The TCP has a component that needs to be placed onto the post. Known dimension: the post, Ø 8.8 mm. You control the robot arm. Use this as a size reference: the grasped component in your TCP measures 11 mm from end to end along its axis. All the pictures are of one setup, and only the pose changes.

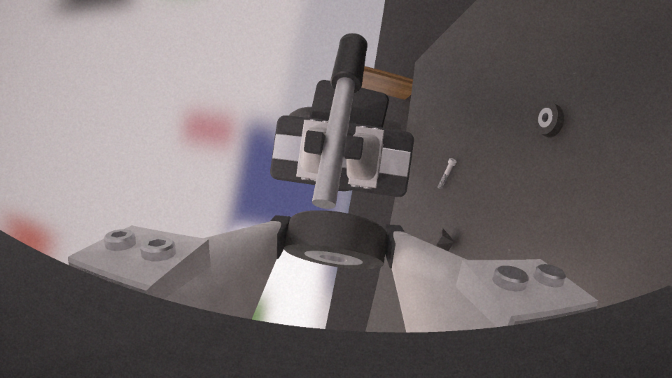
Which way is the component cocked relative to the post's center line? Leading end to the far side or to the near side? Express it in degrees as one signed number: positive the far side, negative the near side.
0
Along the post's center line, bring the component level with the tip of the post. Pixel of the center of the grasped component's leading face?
(341, 206)
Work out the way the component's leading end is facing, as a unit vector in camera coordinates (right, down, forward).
[0.15, -0.90, 0.42]

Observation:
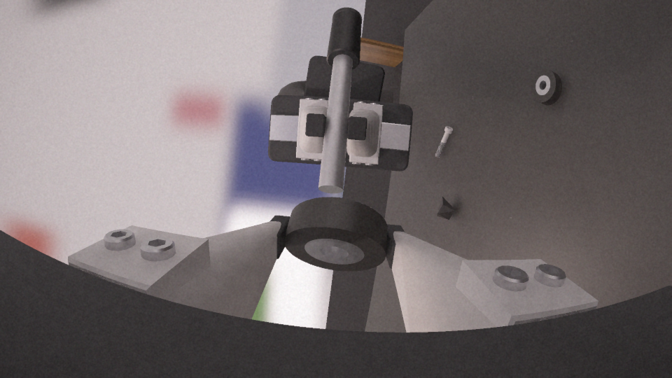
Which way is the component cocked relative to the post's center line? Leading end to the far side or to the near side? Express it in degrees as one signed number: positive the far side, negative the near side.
18
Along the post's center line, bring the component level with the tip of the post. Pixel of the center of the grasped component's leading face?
(341, 193)
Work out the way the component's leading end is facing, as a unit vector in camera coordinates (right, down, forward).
[0.14, -0.79, 0.59]

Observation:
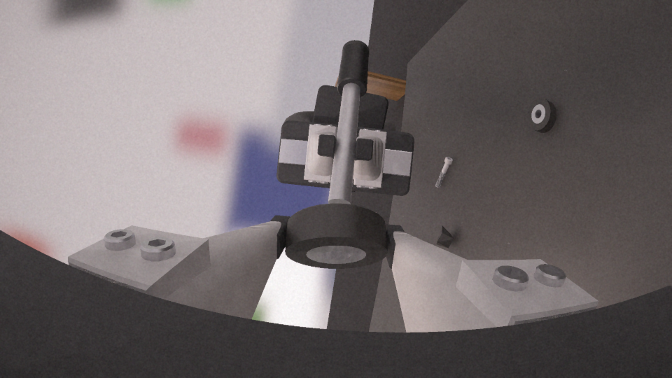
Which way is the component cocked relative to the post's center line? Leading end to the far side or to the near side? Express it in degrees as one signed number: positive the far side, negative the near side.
6
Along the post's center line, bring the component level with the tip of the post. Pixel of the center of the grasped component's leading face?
(339, 197)
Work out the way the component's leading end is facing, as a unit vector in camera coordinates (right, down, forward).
[0.00, -0.85, 0.52]

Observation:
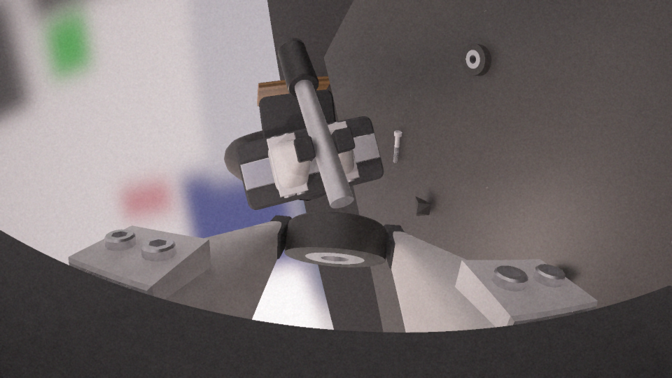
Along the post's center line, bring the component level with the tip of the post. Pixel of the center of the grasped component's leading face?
(331, 208)
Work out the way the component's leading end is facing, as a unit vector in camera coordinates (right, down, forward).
[0.08, -0.91, 0.41]

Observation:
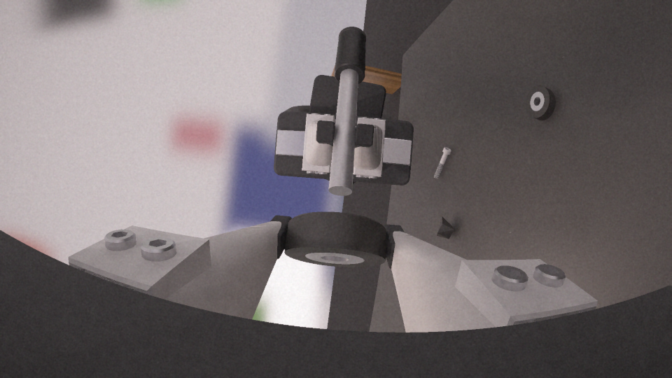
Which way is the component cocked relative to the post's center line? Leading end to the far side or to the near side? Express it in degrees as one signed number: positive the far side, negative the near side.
0
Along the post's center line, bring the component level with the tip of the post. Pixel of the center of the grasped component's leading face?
(340, 191)
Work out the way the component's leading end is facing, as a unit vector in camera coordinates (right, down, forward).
[0.08, -0.91, 0.41]

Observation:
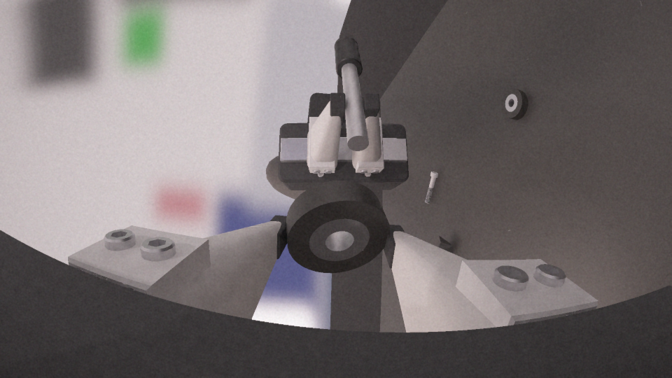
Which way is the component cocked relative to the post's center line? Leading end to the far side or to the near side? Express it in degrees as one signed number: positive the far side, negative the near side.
16
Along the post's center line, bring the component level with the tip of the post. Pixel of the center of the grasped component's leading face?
(333, 157)
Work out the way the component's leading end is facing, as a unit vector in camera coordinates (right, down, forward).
[-0.16, -0.59, 0.80]

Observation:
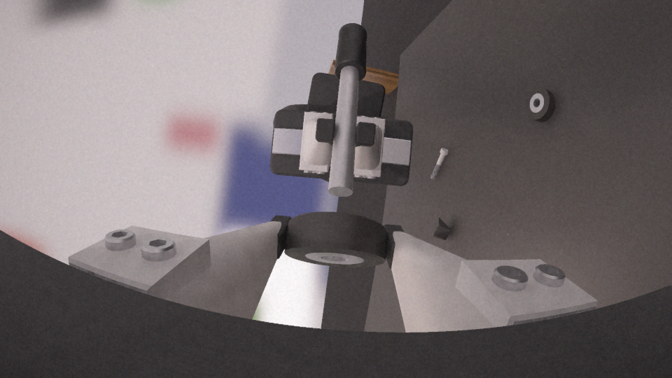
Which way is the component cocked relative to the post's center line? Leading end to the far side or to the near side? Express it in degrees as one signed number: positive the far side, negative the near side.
0
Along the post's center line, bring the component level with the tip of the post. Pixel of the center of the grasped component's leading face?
(340, 195)
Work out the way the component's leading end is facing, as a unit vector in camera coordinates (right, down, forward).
[0.08, -0.91, 0.41]

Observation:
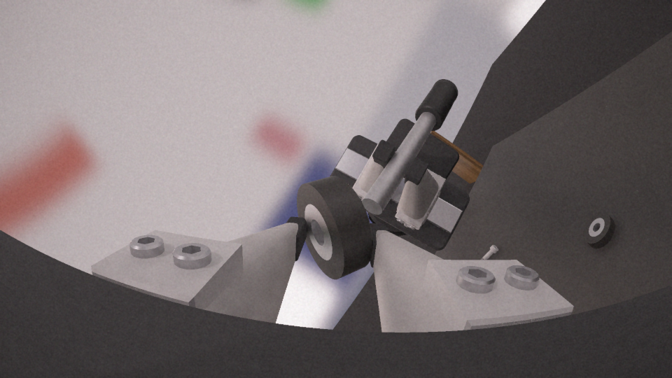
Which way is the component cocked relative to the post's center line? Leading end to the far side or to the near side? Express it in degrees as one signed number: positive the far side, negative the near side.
6
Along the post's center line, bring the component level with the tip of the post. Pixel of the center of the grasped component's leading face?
(361, 199)
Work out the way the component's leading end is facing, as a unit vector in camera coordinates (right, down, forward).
[0.86, -0.26, 0.44]
